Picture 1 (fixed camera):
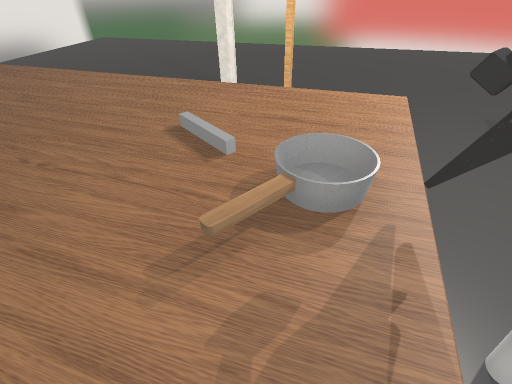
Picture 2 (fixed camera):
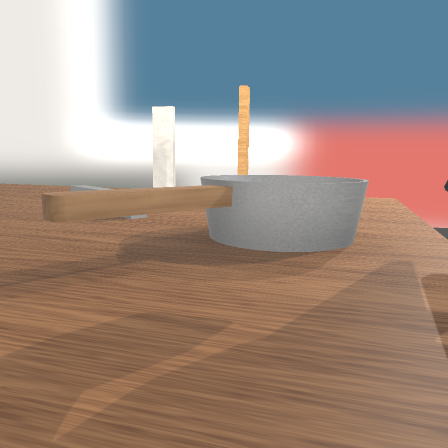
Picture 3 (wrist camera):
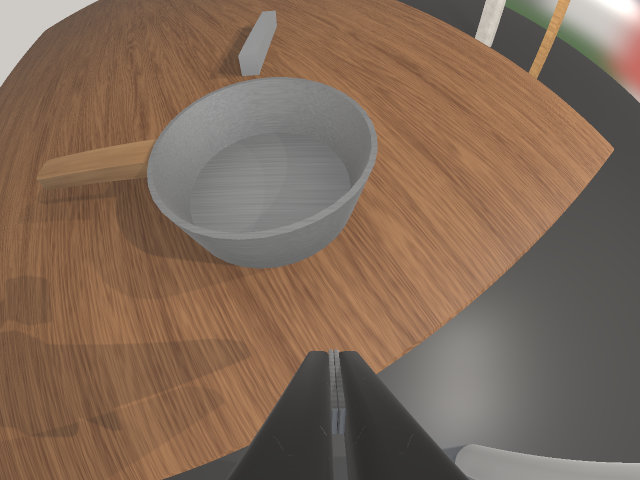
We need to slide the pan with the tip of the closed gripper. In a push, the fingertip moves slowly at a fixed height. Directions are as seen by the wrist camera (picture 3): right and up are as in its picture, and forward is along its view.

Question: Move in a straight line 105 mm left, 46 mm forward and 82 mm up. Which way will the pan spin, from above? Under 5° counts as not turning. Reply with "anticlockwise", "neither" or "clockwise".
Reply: clockwise
